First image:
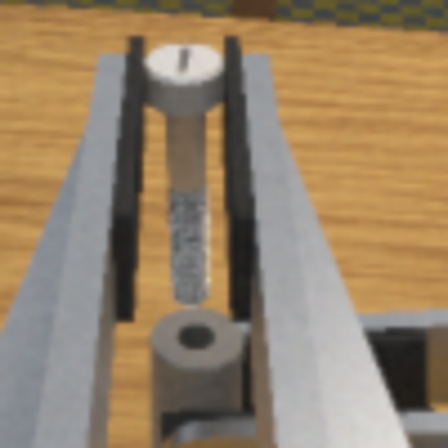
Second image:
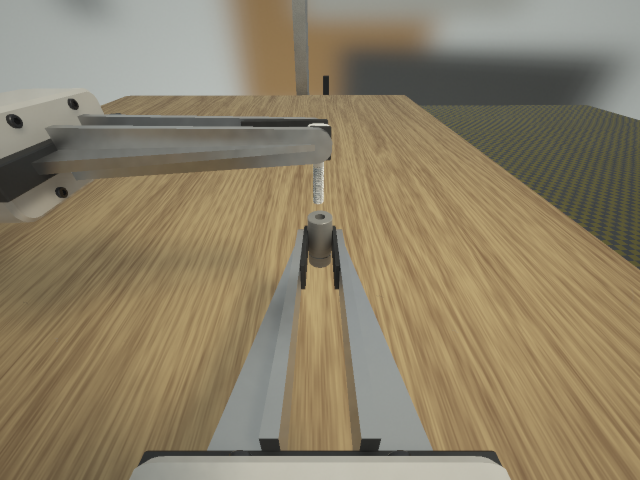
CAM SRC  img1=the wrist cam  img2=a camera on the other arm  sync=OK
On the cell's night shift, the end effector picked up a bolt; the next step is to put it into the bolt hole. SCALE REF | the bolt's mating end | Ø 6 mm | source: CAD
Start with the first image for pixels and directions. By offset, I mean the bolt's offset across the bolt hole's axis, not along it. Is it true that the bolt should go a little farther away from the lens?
Yes
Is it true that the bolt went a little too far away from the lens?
No
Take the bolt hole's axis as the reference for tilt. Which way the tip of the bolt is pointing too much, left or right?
It points too much to the right.
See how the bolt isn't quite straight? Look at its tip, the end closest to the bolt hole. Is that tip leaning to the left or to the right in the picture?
Right
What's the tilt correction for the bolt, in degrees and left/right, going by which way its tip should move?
2° left
